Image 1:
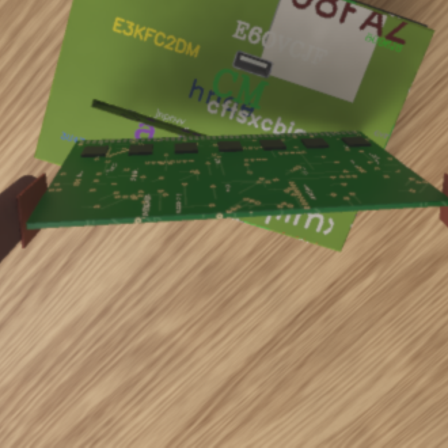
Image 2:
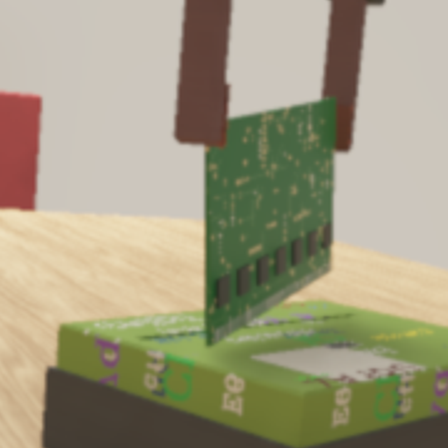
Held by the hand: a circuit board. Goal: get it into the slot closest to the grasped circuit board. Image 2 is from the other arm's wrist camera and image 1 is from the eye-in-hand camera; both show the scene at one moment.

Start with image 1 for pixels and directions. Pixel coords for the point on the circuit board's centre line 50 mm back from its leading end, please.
(244, 198)
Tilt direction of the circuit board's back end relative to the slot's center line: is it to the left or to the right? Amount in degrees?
Right, 7.1°
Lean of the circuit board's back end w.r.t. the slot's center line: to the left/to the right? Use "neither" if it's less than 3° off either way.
Right
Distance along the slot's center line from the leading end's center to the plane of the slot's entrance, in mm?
7.2 mm
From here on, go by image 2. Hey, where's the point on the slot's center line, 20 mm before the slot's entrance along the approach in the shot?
(265, 260)
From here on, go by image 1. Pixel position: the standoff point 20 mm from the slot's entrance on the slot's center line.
(224, 162)
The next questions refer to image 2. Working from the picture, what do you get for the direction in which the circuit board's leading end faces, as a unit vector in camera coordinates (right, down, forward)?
[0.01, 0.97, 0.25]
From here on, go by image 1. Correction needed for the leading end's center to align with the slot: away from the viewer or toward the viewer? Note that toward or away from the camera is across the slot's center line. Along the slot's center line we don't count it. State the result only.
Away
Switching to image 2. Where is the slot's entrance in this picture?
(258, 325)
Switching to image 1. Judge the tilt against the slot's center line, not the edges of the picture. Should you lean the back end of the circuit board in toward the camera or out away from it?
toward
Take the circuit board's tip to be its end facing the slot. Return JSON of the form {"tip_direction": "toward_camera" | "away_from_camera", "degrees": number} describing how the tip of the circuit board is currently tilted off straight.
{"tip_direction": "toward_camera", "degrees": 2.1}
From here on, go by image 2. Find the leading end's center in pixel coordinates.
(276, 304)
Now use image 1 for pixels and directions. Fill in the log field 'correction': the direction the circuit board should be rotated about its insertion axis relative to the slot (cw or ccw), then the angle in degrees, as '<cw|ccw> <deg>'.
cw 18.4
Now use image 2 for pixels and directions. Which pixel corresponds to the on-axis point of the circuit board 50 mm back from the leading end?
(278, 139)
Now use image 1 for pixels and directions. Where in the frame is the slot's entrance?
(225, 145)
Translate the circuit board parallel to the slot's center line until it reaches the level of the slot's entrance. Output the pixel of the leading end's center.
(223, 132)
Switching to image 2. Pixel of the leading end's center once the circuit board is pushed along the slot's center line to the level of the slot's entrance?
(274, 327)
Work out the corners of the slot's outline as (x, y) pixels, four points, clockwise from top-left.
(139, 337), (349, 314), (356, 315), (146, 339)
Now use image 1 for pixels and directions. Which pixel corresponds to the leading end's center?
(223, 137)
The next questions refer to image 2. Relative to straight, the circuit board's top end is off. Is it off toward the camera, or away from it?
toward
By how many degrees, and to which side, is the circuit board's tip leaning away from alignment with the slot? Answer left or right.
4.8 degrees, right
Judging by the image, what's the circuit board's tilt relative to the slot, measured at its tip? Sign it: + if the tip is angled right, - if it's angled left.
4.8°
